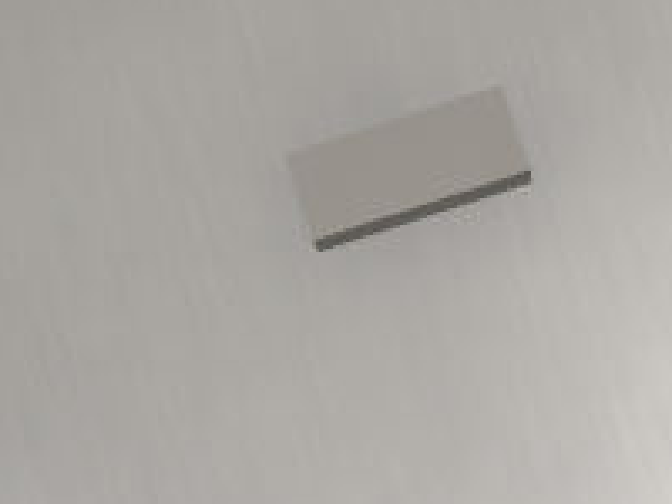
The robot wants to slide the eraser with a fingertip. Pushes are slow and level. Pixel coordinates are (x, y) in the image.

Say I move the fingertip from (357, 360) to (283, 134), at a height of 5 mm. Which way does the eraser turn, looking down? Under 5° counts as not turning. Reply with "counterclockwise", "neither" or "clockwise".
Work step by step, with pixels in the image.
In the image, it goes mostly up.
The center of mass is at (409, 168).
The push's line passes left of the center of mass.
Pushing up, left of the center of mass, turns it clockwise.
Answer: clockwise
